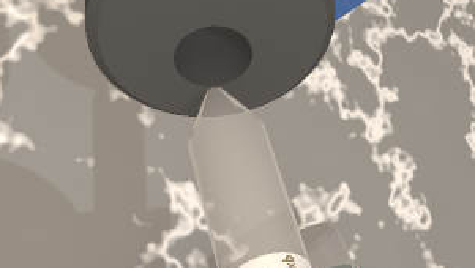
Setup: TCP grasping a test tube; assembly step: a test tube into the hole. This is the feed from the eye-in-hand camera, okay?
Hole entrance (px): [213, 56]
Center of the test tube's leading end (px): [215, 94]
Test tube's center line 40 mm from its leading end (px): [253, 228]
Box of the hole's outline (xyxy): [173, 26, 252, 85]
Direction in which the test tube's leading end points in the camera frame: [-0.37, -0.63, 0.69]
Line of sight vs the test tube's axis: 42 degrees
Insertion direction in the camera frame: [-0.29, -0.63, 0.72]
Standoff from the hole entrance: 4 mm
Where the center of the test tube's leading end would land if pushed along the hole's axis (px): [213, 82]
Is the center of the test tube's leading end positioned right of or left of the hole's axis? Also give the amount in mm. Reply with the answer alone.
Left, 1 mm
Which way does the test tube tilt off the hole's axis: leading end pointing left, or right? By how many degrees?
Left, 5 degrees
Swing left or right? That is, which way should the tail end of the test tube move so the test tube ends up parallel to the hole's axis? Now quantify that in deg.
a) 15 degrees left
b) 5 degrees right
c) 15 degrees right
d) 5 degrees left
d
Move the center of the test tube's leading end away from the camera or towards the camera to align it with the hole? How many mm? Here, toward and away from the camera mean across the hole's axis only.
Towards, 7 mm
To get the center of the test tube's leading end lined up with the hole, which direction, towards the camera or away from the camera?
Towards
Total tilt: 5 degrees
